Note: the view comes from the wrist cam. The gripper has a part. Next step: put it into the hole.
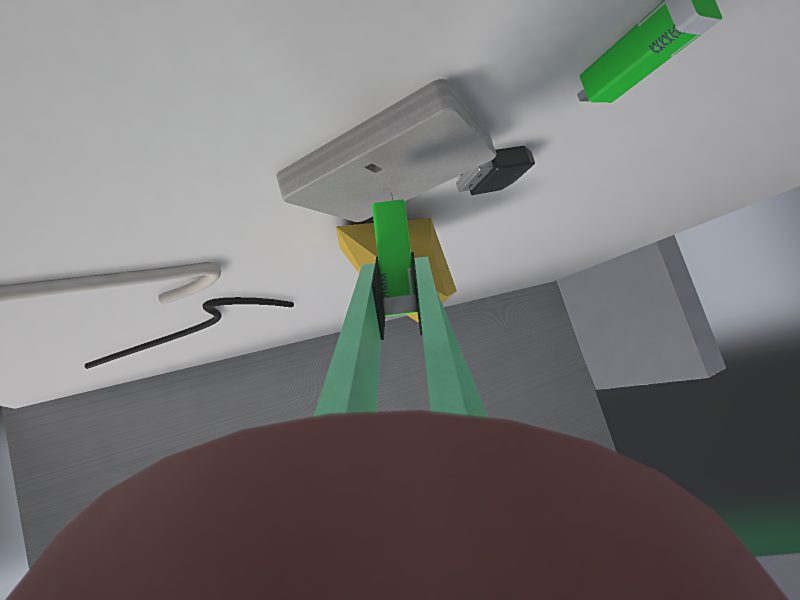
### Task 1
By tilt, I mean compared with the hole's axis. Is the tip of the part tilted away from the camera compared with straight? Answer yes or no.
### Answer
no
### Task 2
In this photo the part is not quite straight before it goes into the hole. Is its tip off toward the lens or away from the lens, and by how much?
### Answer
Toward the lens, 4°
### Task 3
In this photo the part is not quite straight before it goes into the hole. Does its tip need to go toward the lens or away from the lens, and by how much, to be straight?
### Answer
Away from the lens, 4°
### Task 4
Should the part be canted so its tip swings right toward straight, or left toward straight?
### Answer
Left
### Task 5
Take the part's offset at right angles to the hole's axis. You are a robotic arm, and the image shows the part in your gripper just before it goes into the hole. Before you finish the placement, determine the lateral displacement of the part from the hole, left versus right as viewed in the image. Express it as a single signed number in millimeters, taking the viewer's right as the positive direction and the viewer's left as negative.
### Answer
+2.4 mm
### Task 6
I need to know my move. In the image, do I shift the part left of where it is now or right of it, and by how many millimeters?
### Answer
Left of it, 2.4 mm
